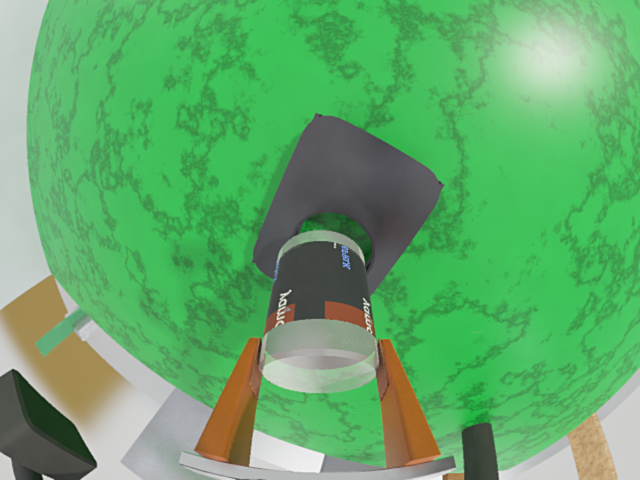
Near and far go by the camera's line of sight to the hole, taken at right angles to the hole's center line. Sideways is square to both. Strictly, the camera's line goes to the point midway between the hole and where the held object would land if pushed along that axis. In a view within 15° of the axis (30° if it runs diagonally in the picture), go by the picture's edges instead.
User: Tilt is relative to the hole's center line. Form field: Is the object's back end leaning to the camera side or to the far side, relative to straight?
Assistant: The back end leans 10.0° to the far side.
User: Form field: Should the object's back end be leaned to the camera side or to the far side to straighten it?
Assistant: The back end should be leaned 10.0° to the camera side.
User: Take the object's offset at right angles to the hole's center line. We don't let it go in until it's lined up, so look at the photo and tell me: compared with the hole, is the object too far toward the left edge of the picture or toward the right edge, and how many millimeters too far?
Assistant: Toward the left edge, 3.3 mm
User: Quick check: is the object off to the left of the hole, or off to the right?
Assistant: It's off to the left.
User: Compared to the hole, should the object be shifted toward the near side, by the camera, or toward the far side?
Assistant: Toward the far side, 3.0 mm.
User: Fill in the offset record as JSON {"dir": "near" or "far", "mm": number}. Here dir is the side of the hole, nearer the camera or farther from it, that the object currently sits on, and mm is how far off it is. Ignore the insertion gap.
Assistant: {"dir": "near", "mm": 3.0}
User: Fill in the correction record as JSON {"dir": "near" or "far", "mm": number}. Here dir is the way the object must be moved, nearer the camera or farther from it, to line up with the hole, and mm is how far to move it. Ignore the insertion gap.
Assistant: {"dir": "far", "mm": 3.0}
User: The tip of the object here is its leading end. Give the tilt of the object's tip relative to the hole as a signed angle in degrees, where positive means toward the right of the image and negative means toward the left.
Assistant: -17.5°
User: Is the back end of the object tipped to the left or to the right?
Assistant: right
